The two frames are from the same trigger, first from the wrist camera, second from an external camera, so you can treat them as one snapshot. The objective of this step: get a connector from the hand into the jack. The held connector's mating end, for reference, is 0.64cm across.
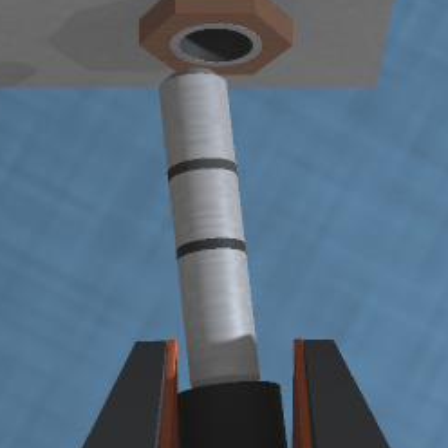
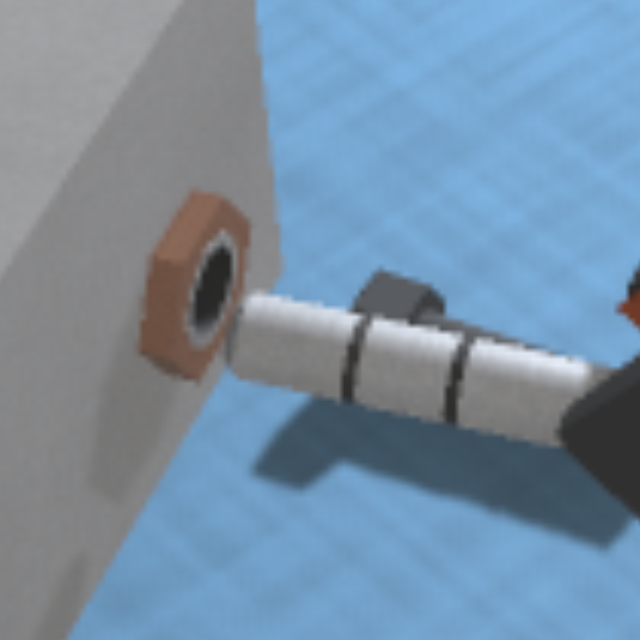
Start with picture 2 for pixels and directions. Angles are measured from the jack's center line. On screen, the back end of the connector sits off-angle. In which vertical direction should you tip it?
Down
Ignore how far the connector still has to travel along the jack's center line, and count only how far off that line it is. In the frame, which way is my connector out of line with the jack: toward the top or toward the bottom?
bottom
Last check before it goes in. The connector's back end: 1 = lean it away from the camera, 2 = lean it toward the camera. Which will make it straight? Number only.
2
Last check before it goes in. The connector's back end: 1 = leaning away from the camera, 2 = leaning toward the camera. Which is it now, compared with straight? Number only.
1
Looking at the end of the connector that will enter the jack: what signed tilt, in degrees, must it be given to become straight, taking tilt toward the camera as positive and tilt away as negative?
-7°
